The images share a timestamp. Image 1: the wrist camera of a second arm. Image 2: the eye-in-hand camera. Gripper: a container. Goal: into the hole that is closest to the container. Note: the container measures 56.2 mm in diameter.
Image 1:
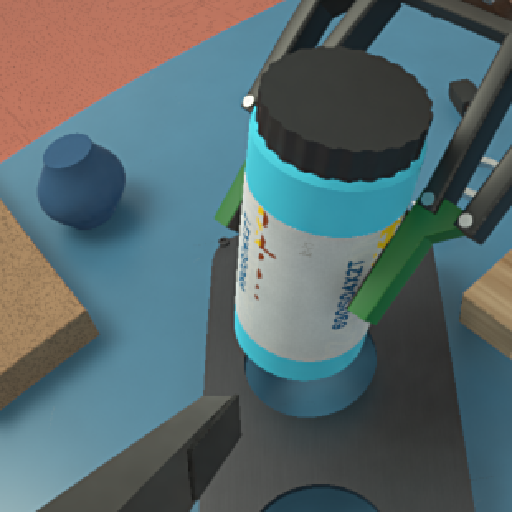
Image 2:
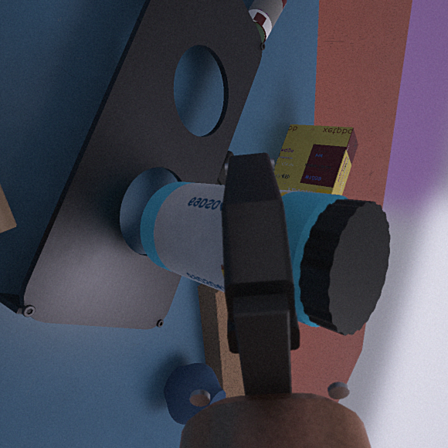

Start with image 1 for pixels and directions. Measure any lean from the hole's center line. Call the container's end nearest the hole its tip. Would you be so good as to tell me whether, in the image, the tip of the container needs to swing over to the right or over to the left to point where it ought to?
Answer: It needs to swing 12° over to the right.
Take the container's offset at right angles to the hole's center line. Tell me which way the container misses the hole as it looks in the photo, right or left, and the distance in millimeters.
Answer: Left, 2.3 millimeters
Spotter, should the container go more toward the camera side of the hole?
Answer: Yes
